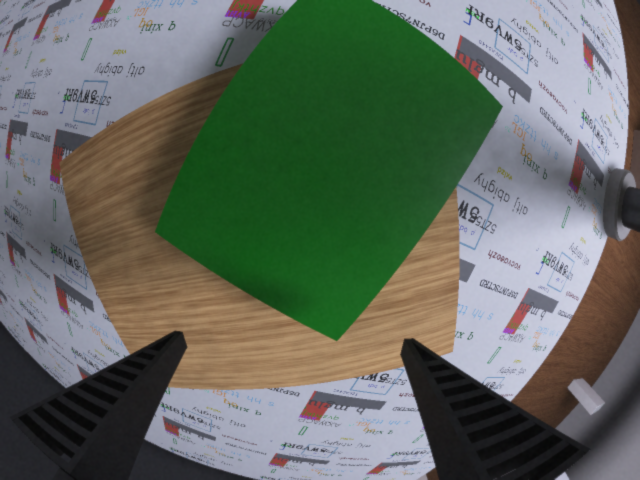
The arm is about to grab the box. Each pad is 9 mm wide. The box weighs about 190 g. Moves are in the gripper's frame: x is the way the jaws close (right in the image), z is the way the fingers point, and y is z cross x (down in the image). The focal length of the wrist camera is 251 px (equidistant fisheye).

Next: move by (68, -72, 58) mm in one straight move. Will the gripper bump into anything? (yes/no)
yes
